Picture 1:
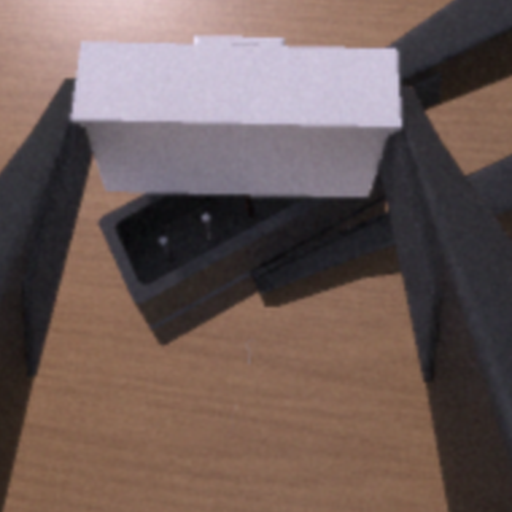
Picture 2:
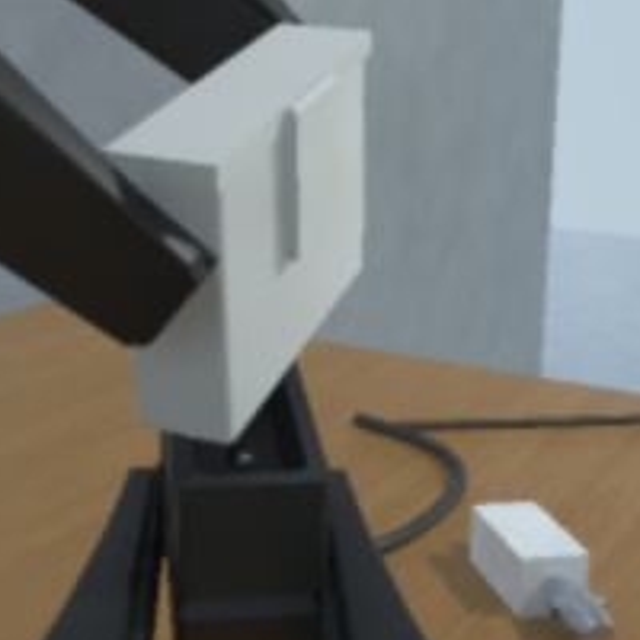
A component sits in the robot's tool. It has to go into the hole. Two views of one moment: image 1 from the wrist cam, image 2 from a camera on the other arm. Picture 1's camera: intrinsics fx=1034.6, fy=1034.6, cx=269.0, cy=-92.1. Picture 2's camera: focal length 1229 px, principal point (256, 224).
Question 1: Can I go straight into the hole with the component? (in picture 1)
No. Tilt the component's tail end 4 degrees left and 2 degrees away from the camera, pivoting on its leading end. Twist it 29 degrees counterclockwise, as seen from its tail end. Move the component 2.5 mm toward the camera. Then push it straight in.
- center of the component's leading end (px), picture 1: (238, 161)
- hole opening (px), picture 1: (246, 190)
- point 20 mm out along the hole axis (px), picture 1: (233, 127)
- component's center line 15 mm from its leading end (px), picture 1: (237, 115)
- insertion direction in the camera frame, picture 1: [0.05, 0.57, 0.82]
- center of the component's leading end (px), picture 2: (261, 337)
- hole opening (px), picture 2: (232, 371)
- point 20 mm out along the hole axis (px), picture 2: (236, 162)
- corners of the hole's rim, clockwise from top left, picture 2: (173, 296), (260, 294), (310, 470), (195, 475)
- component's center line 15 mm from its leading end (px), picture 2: (256, 183)
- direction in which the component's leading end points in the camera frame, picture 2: [0.03, 0.91, 0.42]
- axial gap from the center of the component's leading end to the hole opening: 3.6 mm
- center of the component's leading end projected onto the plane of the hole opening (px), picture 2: (260, 373)
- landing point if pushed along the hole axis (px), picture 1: (240, 172)

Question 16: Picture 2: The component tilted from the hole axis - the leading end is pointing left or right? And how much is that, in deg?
right, 3 degrees

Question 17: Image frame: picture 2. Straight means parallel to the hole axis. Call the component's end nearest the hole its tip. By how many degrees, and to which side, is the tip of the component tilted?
3° to the right
